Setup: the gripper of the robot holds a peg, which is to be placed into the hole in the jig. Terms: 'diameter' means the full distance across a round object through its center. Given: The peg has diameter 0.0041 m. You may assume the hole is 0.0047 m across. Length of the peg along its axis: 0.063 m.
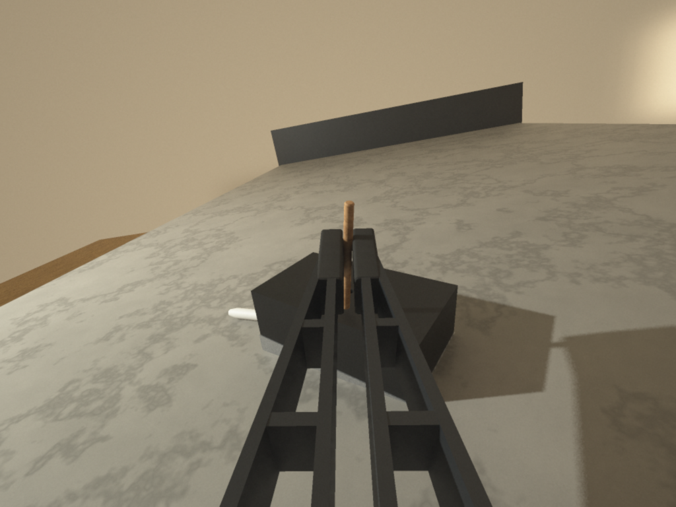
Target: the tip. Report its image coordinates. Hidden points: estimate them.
[345, 307]

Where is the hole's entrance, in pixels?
[349, 291]

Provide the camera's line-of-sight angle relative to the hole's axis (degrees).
58.3 degrees

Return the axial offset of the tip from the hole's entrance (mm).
2.8 mm

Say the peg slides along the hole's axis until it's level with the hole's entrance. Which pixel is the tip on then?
[346, 311]

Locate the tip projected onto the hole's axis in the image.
[349, 287]

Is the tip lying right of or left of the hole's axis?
Left

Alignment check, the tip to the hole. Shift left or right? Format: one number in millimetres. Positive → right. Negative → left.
2.7

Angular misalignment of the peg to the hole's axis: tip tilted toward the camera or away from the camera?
Away

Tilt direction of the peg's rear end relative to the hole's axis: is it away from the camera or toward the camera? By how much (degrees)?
Toward, 14.3 degrees

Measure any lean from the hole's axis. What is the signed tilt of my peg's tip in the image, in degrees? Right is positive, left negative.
-4.5°

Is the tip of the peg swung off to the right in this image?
No.

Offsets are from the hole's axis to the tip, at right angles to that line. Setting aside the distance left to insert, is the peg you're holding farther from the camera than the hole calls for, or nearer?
Nearer
